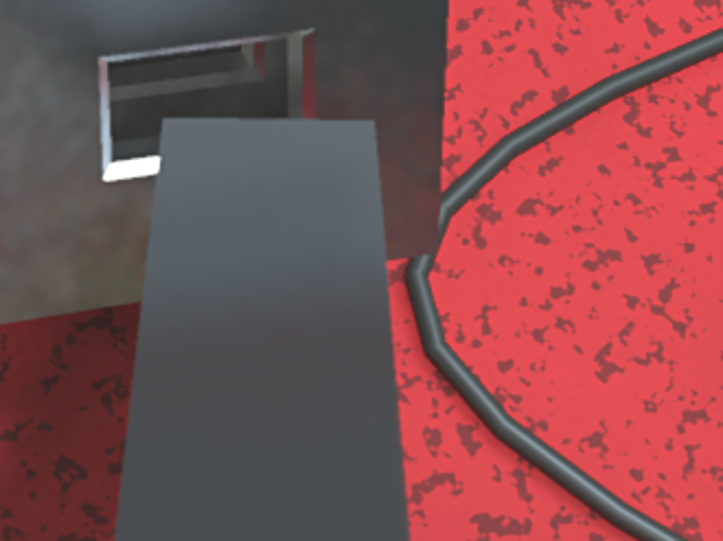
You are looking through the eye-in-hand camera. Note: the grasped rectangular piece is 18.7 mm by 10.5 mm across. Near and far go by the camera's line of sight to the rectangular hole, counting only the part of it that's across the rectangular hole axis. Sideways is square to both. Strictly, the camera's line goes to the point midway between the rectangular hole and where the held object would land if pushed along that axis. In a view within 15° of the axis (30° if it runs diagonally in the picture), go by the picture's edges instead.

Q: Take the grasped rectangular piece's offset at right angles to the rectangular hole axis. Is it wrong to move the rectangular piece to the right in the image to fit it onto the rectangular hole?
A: Yes
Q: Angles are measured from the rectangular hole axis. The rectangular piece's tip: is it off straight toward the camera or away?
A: Away, by 10°.
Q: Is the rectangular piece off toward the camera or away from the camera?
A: away from the camera
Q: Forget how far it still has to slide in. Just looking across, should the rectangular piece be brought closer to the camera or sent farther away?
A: closer
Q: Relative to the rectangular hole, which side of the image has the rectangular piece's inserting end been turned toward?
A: Right
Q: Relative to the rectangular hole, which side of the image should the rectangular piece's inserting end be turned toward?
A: Left
